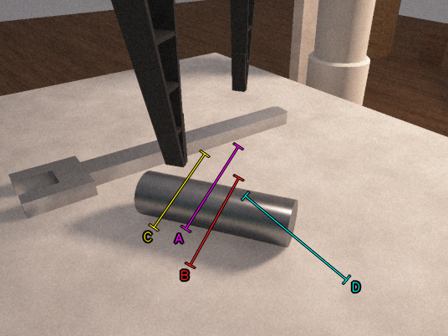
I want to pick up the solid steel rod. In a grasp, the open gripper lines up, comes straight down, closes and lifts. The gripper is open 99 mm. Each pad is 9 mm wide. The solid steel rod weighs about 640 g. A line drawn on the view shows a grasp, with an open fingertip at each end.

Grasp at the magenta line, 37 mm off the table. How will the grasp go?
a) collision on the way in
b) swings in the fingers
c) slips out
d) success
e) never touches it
e
